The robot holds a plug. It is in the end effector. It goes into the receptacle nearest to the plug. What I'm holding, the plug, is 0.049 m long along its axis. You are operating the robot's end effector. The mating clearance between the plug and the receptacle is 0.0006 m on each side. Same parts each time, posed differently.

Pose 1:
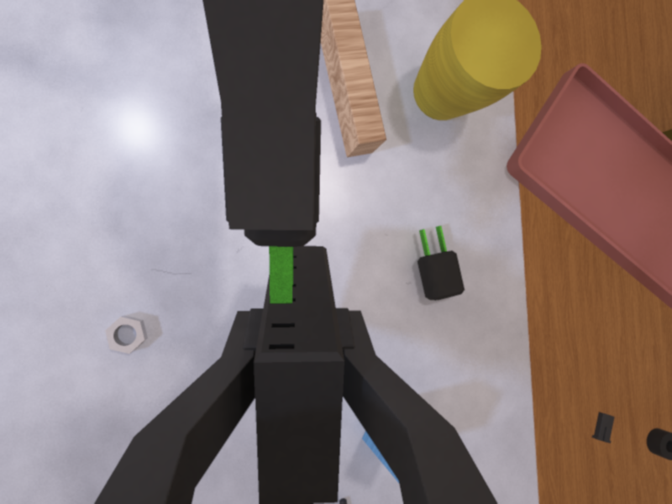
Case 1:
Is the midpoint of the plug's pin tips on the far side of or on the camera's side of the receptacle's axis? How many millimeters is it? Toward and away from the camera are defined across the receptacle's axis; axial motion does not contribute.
0 mm

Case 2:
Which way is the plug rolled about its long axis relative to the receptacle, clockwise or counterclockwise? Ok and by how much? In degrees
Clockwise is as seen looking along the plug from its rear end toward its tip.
0°

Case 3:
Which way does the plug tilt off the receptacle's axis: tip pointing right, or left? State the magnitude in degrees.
0°

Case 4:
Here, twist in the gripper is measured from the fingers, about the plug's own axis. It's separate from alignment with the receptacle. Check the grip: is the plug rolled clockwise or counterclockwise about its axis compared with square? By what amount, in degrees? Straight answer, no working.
0°

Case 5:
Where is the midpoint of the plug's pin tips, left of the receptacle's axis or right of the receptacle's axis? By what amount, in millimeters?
0 mm

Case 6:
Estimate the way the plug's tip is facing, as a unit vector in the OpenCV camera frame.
[-0.03, 0.94, 0.34]

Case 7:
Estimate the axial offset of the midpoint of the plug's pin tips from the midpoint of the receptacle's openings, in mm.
14 mm

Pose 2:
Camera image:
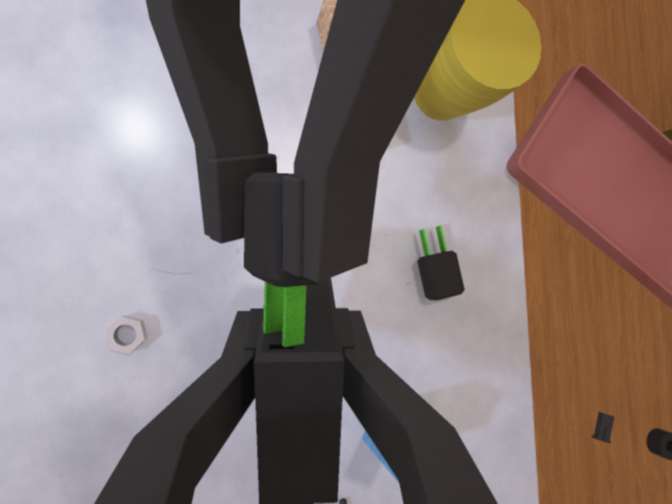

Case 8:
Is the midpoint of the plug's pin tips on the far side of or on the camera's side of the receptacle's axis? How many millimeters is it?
camera's side, 5 mm

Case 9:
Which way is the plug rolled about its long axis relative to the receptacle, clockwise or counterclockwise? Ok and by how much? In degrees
counterclockwise, 30°

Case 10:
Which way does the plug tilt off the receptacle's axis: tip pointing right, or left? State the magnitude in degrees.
left, 2°

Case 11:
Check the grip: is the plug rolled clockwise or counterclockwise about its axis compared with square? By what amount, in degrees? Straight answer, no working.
clockwise, 14°

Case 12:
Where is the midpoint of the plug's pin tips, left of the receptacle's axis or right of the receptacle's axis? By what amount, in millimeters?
0 mm

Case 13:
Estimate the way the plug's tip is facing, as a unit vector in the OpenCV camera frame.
[-0.05, 0.99, 0.14]

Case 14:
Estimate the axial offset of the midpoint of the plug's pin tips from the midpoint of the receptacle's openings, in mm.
2 mm

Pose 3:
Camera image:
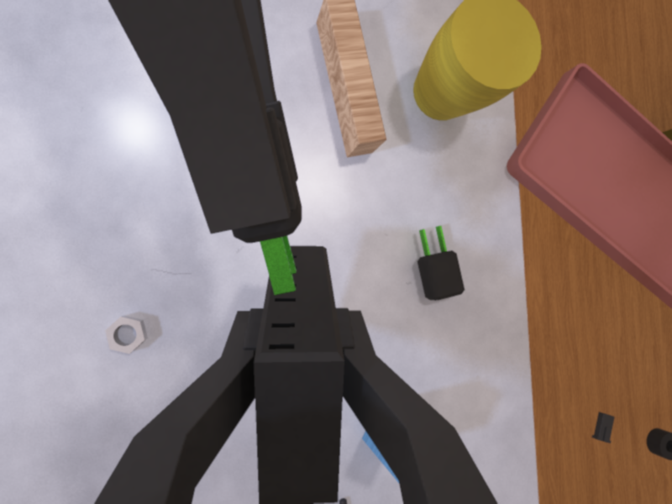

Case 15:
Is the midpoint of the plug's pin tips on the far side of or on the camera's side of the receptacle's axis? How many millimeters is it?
far side, 5 mm

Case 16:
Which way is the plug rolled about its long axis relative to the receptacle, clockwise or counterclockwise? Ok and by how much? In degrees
clockwise, 1°

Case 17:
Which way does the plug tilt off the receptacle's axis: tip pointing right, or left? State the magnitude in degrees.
right, 13°

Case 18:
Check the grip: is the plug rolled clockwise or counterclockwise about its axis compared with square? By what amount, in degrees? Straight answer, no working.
0°

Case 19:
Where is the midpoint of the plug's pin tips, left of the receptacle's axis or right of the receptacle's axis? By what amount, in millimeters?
right, 1 mm

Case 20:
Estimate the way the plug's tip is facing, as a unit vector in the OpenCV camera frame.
[0.19, 0.91, 0.38]

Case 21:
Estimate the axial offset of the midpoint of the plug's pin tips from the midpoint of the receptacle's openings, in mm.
16 mm

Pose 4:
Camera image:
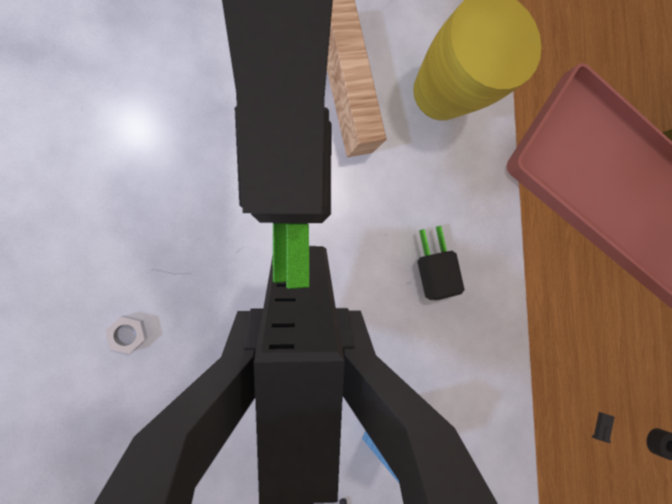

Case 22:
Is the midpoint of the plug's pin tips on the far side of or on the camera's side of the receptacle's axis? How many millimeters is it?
camera's side, 1 mm

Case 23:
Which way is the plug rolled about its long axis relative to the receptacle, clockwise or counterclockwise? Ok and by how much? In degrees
counterclockwise, 21°

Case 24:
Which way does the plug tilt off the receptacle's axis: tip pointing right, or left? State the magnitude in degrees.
0°

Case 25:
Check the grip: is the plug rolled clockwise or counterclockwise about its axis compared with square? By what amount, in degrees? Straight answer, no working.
counterclockwise, 21°

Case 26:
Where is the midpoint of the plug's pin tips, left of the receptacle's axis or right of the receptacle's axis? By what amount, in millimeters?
right, 2 mm

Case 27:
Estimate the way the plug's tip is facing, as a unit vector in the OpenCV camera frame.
[0.00, 1.00, 0.07]

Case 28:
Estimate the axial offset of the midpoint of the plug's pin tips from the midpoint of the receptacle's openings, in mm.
17 mm

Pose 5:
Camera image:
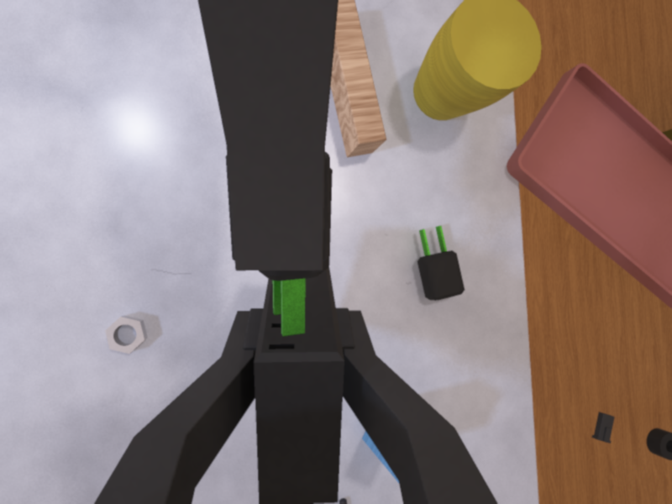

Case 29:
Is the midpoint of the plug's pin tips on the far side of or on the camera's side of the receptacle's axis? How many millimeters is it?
camera's side, 6 mm

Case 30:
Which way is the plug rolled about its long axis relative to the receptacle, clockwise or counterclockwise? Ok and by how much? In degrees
counterclockwise, 14°

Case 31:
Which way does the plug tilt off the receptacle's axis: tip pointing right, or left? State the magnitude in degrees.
0°

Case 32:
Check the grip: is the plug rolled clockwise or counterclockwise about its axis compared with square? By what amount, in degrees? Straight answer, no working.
counterclockwise, 14°

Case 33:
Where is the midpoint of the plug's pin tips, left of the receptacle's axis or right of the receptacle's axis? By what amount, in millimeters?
right, 2 mm

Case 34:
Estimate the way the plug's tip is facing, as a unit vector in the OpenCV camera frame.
[-0.03, 0.94, 0.34]

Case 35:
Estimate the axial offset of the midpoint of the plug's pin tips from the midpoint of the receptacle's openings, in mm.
7 mm

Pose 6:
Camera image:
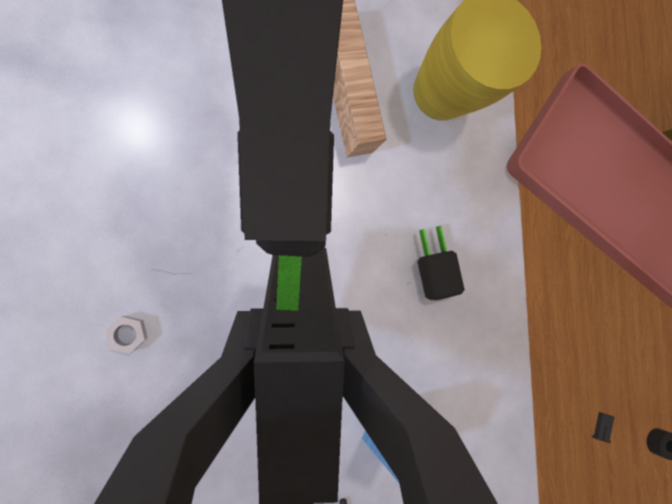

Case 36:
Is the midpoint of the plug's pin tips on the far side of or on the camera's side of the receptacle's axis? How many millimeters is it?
far side, 2 mm

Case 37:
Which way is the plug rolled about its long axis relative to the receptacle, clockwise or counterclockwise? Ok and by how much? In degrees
0°

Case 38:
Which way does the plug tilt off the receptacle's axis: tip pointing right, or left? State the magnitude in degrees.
left, 3°

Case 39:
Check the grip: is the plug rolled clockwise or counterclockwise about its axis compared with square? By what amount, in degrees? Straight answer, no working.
0°

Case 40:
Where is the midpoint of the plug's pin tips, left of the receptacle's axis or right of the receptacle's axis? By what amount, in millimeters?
right, 2 mm

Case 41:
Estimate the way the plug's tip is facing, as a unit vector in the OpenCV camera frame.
[-0.09, 0.94, 0.34]

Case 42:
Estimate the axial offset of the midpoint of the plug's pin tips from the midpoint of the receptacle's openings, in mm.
11 mm

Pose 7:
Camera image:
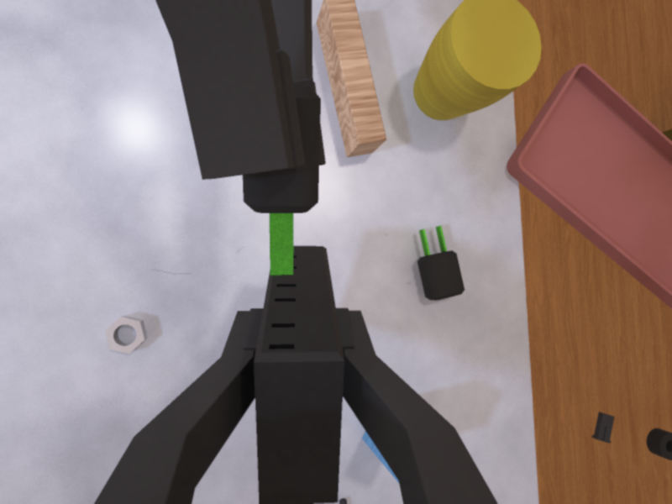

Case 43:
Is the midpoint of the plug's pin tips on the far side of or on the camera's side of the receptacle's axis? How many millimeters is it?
camera's side, 2 mm

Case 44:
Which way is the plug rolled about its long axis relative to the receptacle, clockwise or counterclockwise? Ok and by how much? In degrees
counterclockwise, 4°

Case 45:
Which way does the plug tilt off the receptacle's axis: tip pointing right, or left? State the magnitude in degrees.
0°

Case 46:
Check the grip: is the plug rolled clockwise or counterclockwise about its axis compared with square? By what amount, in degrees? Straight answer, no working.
counterclockwise, 16°

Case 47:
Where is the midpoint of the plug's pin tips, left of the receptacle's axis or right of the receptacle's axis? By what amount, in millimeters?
0 mm

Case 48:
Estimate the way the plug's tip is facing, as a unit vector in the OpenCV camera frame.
[-0.04, 0.94, 0.34]

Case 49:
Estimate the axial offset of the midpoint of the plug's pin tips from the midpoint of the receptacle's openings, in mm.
24 mm

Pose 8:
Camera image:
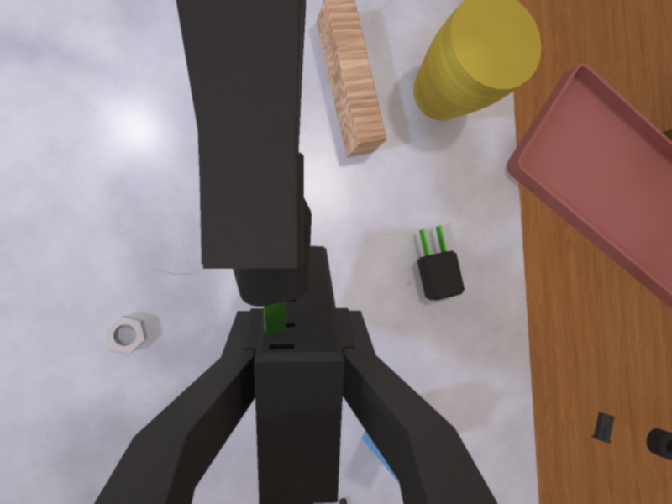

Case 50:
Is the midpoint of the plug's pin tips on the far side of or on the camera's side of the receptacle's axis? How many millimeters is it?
far side, 6 mm

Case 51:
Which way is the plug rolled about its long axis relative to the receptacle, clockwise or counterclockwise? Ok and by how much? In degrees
counterclockwise, 17°

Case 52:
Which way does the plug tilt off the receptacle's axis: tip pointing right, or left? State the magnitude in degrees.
right, 1°

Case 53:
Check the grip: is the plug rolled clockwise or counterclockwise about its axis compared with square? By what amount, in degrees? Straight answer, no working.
counterclockwise, 18°

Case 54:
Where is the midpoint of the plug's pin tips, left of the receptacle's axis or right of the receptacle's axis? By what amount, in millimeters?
left, 4 mm

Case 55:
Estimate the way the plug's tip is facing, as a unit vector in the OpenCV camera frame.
[-0.07, 0.73, 0.68]

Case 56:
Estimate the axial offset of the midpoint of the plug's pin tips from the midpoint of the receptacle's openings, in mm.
3 mm
